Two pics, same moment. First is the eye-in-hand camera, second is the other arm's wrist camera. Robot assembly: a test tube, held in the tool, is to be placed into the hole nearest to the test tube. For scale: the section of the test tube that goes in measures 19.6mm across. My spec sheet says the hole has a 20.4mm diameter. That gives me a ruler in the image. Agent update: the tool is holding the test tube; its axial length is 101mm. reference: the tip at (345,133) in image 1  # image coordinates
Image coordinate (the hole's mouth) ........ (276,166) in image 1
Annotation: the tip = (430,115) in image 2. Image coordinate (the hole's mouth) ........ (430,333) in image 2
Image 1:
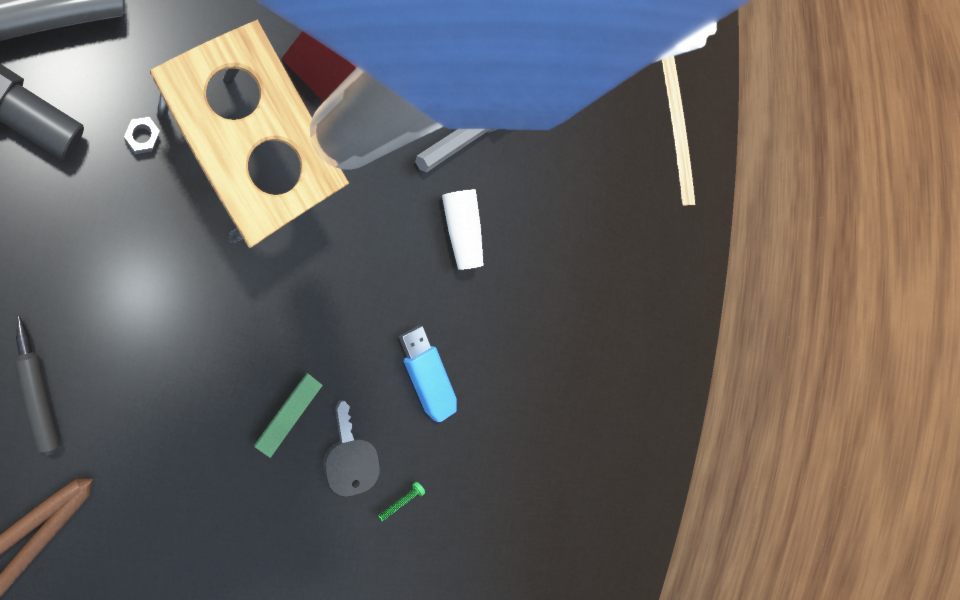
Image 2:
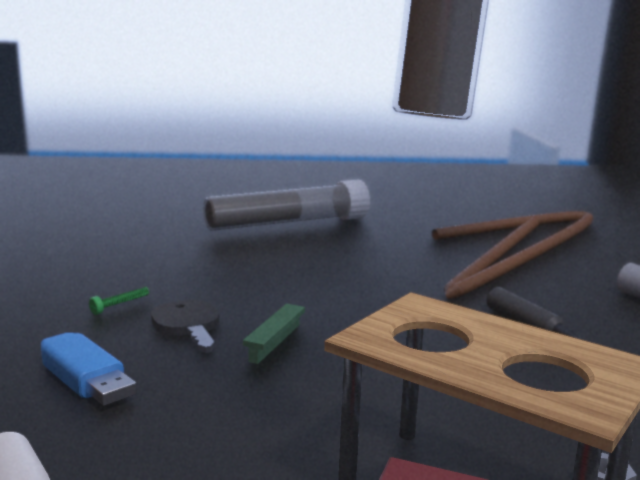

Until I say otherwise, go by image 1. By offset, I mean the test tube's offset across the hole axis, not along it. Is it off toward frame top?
No

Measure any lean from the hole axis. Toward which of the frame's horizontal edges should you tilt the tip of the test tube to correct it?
Toward the bottom edge

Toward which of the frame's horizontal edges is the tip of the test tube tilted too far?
Toward the top edge

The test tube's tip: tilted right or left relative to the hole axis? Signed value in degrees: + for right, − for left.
+5

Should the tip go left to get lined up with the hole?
Yes

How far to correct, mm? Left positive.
3.3 mm
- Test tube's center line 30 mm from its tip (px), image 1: (387,102)
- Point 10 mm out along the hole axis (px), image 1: (283,159)
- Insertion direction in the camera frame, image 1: [-0.59, -0.02, 0.81]
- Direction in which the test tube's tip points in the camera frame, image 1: [-0.51, -0.06, 0.86]
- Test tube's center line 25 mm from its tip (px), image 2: (445,8)
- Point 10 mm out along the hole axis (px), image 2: (433,298)
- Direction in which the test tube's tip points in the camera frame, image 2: [-0.10, 0.97, 0.23]
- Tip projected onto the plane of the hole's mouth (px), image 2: (414,330)
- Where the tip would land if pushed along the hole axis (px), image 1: (284,175)
